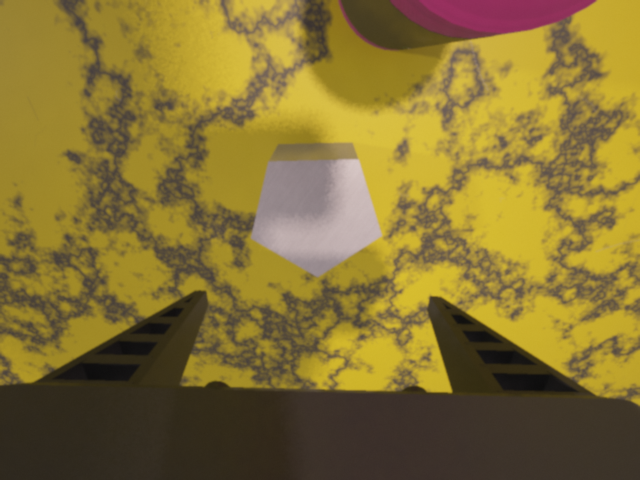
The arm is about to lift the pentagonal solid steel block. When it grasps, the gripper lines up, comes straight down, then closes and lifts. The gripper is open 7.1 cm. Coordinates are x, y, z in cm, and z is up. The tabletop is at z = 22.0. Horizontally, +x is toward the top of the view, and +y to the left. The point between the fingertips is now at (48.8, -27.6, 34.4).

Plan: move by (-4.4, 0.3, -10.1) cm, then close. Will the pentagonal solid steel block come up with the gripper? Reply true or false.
false

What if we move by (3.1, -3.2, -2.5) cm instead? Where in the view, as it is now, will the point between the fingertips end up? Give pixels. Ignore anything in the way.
(411, 184)

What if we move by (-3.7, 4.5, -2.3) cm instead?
(213, 338)

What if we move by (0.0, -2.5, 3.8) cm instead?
(426, 402)

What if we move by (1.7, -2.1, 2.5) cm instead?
(406, 304)

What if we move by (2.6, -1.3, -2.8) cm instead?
(356, 193)

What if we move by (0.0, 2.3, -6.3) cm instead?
(272, 220)

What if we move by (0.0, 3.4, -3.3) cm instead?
(235, 250)

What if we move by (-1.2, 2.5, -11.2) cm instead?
(280, 205)
